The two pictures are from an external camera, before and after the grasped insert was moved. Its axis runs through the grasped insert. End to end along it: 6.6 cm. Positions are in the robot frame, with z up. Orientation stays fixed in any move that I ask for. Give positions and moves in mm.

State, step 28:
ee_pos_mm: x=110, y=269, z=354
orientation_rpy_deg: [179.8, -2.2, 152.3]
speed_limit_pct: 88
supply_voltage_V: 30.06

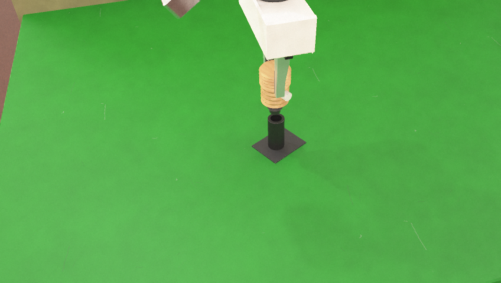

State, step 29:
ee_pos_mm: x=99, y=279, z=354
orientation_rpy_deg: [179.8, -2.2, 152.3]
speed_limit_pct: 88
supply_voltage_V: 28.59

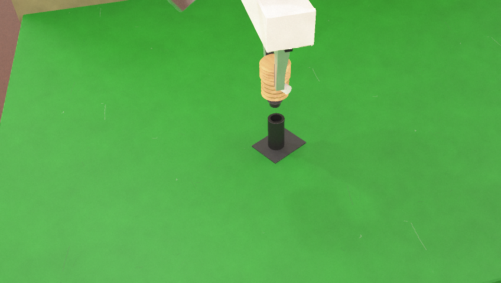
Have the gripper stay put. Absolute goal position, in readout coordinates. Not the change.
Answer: x=99, y=279, z=354

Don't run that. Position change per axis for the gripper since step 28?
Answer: x=-11, y=10, z=0
